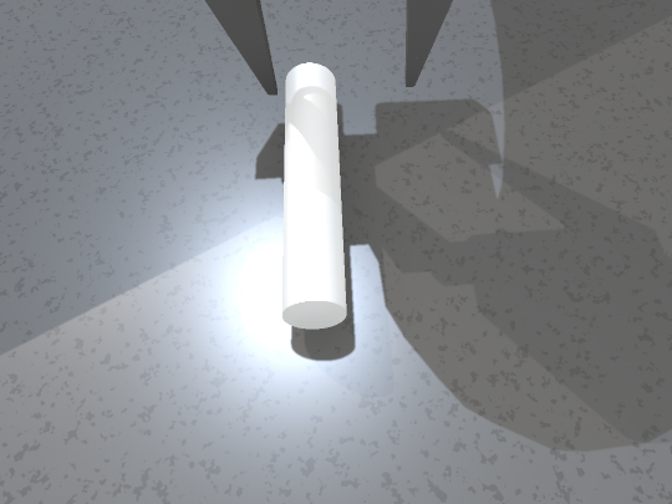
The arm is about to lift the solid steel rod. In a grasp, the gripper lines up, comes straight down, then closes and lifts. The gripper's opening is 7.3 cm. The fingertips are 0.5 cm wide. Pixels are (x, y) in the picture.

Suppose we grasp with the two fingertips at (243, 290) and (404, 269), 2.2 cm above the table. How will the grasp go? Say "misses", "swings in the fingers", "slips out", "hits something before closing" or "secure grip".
slips out
